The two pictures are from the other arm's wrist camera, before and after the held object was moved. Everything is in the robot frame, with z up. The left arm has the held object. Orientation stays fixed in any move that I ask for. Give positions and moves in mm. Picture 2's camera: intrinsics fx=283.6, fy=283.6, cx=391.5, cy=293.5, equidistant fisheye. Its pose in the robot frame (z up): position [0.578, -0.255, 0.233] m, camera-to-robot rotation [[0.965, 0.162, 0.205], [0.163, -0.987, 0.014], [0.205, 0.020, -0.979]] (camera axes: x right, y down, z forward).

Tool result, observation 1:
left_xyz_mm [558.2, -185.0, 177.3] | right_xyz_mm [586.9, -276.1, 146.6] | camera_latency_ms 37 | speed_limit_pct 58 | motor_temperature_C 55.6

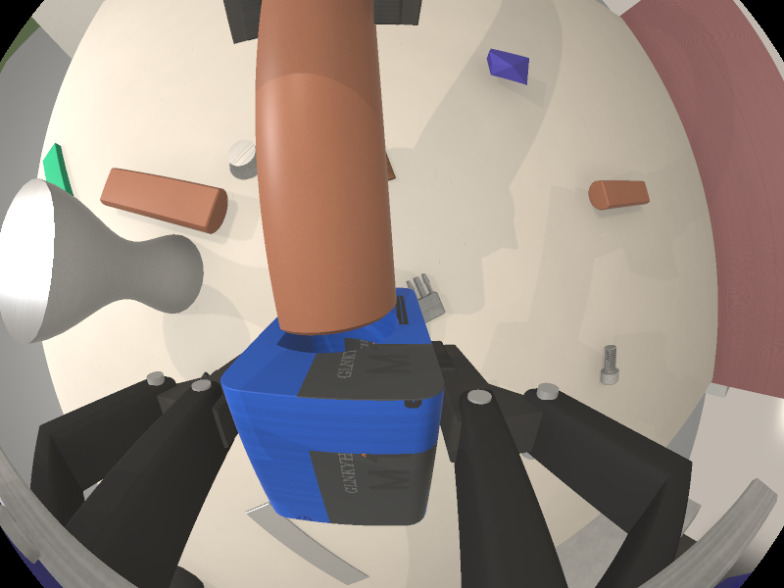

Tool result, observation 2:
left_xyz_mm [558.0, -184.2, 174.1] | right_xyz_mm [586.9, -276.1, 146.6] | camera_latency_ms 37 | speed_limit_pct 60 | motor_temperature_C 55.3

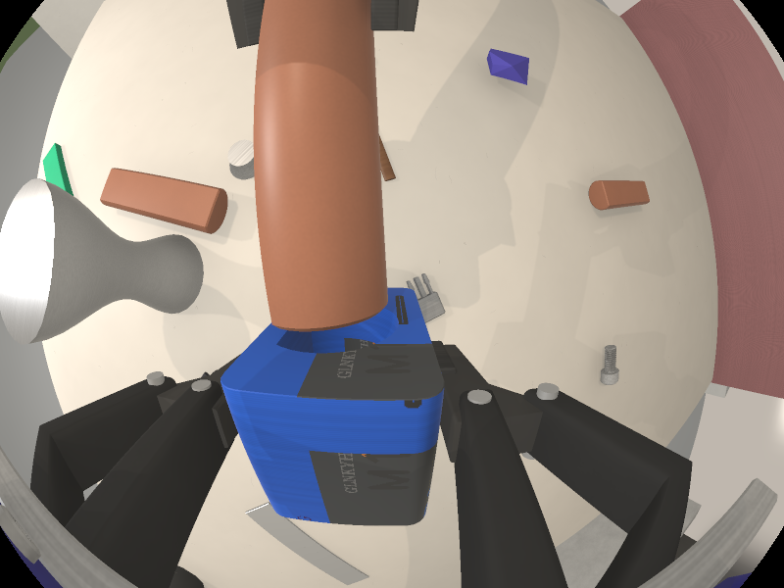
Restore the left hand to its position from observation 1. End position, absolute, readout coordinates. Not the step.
[558.2, -185.0, 177.3]
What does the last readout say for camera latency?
37 ms
